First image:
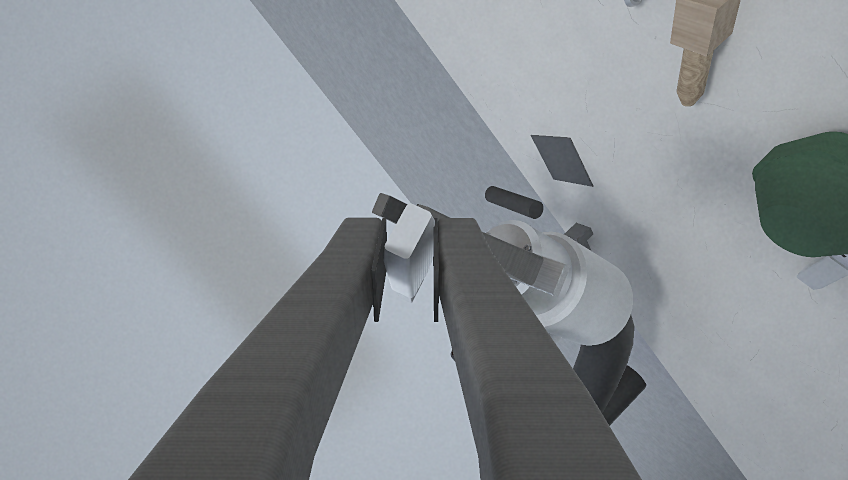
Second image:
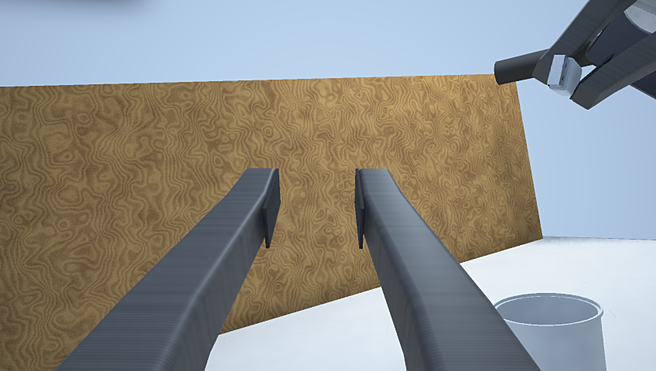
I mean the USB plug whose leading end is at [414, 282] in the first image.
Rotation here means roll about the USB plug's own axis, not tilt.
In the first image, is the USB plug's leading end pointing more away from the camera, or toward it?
away
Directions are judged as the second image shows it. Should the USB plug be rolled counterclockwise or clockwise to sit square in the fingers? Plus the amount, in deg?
26 degrees clockwise
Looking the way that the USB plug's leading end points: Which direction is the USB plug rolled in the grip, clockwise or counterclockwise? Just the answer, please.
clockwise
